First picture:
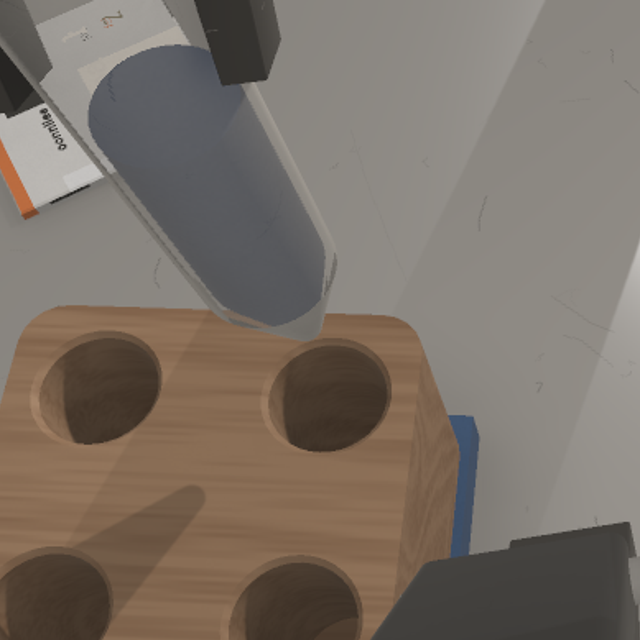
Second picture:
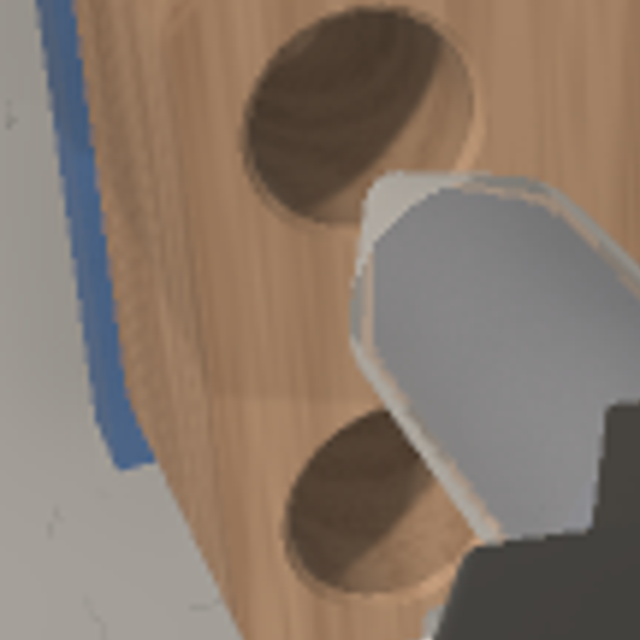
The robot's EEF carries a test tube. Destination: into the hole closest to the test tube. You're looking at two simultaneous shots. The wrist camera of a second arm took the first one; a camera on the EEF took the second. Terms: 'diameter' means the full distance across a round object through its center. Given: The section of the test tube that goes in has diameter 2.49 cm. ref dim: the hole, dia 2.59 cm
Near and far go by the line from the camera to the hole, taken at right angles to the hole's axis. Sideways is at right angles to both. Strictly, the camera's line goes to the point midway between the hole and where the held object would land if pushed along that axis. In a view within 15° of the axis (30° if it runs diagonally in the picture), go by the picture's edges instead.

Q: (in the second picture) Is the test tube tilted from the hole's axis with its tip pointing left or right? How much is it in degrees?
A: 1° left
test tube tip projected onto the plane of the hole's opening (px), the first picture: [334, 377]
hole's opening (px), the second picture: [367, 124]
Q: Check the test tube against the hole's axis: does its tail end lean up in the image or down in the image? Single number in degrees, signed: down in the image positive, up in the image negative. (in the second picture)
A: 1
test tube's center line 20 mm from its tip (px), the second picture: [468, 286]
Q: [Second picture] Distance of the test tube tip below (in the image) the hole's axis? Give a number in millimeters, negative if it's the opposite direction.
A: -1.2
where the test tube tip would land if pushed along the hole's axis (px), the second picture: [329, 122]
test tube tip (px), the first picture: [306, 327]
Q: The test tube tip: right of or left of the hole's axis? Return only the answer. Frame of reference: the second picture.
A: left
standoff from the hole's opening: 22.0 mm
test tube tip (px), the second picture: [395, 199]
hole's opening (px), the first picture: [326, 395]
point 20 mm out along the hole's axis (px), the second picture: [429, 194]
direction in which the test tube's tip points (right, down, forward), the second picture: [-0.48, -0.33, 0.81]
